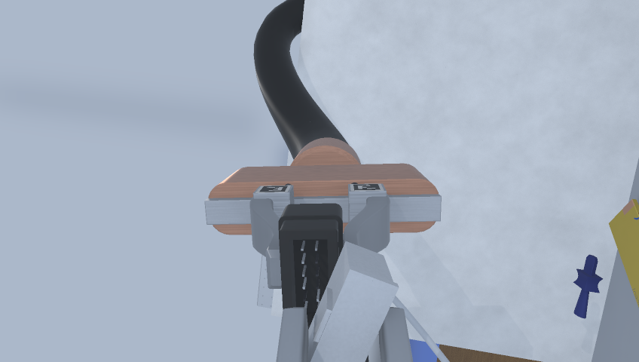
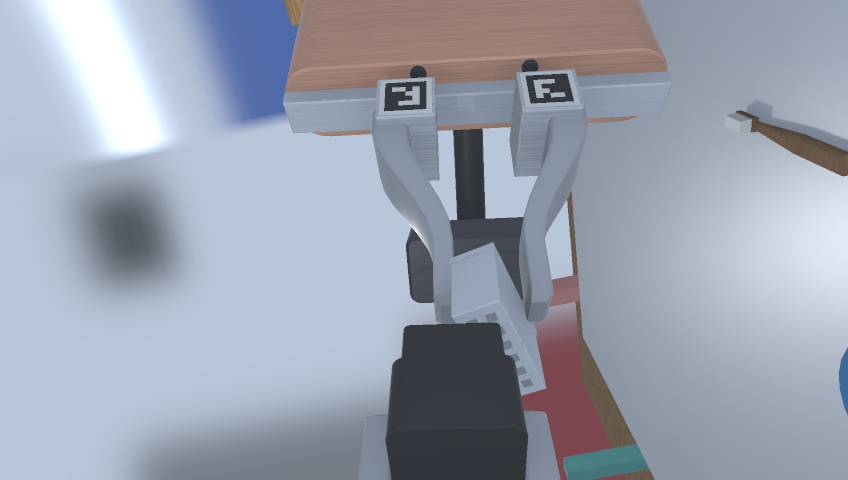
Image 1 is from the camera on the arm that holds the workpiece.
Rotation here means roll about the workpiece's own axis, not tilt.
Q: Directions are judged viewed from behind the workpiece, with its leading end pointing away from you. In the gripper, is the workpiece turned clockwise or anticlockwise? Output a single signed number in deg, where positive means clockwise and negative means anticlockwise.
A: 23

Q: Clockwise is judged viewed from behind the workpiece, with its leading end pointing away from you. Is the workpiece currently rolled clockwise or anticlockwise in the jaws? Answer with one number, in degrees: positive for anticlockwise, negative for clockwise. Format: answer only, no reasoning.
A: -23

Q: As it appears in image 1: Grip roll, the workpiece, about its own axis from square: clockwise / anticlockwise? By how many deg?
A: clockwise, 23°
